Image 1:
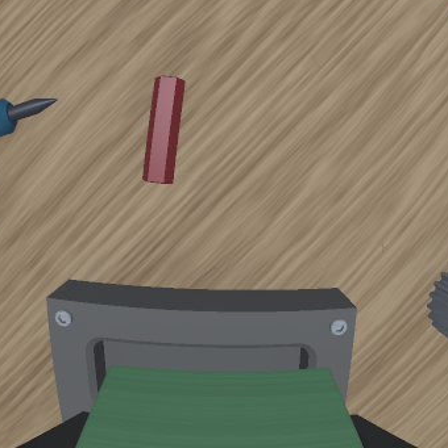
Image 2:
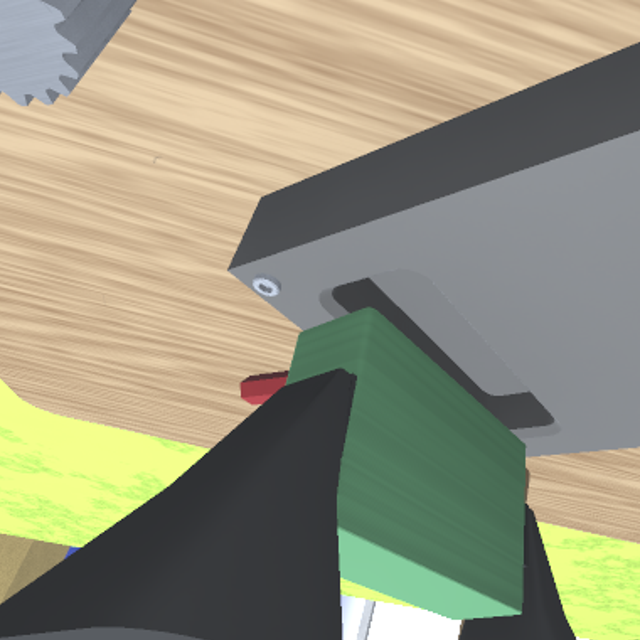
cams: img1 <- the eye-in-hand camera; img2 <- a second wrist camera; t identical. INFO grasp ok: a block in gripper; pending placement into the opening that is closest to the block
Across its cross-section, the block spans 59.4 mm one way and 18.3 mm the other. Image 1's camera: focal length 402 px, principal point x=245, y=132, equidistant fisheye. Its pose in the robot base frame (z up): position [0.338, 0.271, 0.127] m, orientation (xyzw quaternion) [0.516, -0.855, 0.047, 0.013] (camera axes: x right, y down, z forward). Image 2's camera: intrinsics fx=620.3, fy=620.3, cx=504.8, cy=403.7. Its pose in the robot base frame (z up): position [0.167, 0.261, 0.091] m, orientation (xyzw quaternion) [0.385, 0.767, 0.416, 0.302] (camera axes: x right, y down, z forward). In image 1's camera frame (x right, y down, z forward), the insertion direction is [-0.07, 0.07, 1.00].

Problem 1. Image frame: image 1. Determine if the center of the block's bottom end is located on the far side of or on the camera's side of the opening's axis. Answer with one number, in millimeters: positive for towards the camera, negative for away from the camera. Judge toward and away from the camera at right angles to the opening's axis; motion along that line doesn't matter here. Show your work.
Image 1: leading end at x=219, y=395, opening at x=200, y=383
Image 2: leading end at x=427, y=397, opening at x=455, y=373
Let g be the gap along the axis, d the offset away from image 1's camera, and s the offset to the right in image 1
s ≈ 5.5 mm
In image 1 it looks 3.3 mm out along the axis: 0.53 g + 0.85 d - 0.04 s = 3.3
In image 2 it looks 6.3 mm out along the axis: 0.86 g - 0.31 d - 0.39 s = 6.3
Solving: g = 9.2 mm, d = -1.6 mm
Answer: 1.6

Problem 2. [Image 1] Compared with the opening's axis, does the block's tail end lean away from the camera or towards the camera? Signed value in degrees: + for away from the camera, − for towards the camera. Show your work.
If it were straight, the block would be seen about 34° from end-on
It's seen about 40° from end-on
Its tail end leans 40 - 34 = 6° away from the camera, so its leading end points towards the camera
Answer: 6

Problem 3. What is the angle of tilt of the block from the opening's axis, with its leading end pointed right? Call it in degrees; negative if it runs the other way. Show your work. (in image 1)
Leading end at x=219, y=395
10 mm back along its center line: x=219, y=419
If it were straight, that would be at x=220, y=416
The difference has a component of 0.5 px left
At about 4.01 px/mm, that's 0.5 / 4.01 = 0.1 mm
Its tail end leans asin(0.1 / 10) = 1° that way, so its leading end points right
Answer: 1

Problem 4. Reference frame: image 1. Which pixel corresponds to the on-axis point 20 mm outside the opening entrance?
x=198, y=422

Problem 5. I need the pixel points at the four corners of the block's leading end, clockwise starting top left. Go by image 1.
x=108, y=363, x=330, y=366, x=323, y=414, x=116, y=411

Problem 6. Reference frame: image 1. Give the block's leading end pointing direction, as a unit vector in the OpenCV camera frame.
[-0.05, -0.05, 1.00]

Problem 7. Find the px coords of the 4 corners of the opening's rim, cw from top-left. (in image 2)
x=320, y=297, x=413, y=272, x=558, y=431, x=482, y=439

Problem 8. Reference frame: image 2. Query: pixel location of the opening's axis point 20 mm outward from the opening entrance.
x=438, y=452

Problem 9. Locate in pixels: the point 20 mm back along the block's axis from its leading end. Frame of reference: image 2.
x=417, y=482

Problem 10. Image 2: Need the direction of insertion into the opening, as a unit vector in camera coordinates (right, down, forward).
[0.14, -0.87, 0.47]

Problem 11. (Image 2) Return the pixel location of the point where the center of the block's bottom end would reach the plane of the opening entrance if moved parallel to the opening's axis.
x=435, y=361

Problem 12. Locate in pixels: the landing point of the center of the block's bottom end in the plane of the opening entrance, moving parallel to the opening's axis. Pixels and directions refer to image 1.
x=219, y=379
